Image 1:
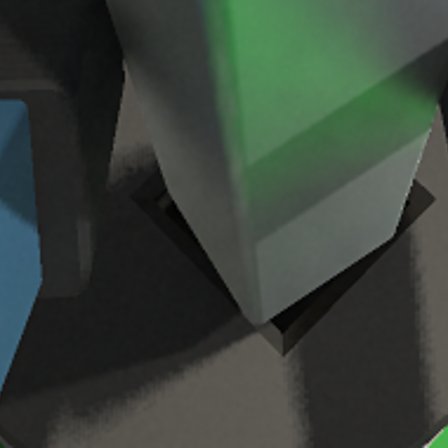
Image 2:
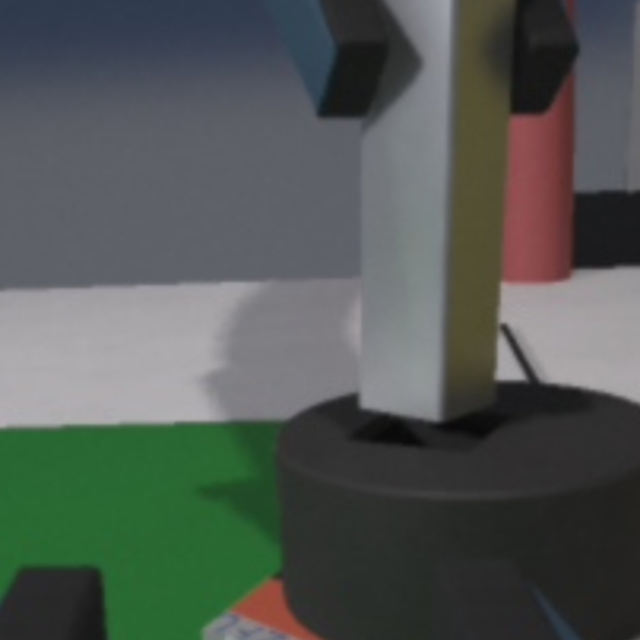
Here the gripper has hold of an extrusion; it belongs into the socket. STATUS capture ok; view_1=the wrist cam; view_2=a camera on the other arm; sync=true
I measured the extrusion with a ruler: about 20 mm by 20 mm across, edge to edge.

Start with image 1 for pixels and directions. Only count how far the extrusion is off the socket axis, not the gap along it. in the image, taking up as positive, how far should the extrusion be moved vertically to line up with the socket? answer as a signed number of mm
+2.0 mm
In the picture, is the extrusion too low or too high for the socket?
It's too low in the picture.
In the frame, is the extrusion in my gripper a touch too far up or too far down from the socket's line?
down
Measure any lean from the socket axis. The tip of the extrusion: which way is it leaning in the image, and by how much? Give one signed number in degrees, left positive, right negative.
-2.7°
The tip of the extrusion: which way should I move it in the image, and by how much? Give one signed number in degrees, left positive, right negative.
2.7°
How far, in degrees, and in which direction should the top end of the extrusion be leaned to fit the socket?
2.7° to the right
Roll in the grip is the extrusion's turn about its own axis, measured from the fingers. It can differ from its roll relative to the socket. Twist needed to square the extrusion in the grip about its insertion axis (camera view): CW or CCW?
CW
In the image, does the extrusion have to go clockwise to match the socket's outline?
No.
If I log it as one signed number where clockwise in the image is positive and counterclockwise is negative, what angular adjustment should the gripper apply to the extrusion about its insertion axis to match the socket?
-12.0°
